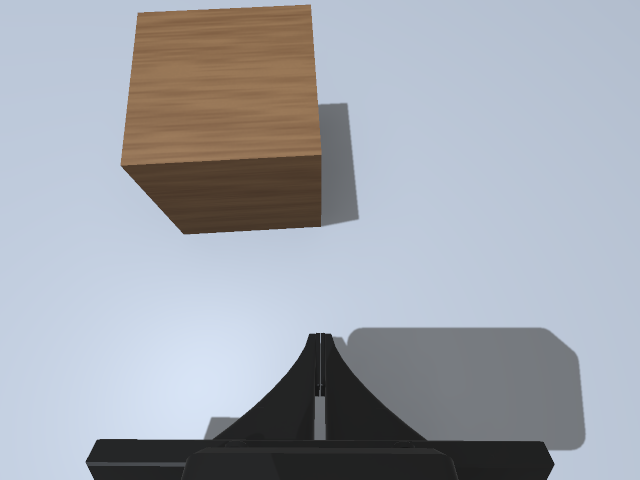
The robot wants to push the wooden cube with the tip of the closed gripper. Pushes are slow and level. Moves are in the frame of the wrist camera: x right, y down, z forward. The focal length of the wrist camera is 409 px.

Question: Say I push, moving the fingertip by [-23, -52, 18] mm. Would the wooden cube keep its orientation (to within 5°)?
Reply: Yes
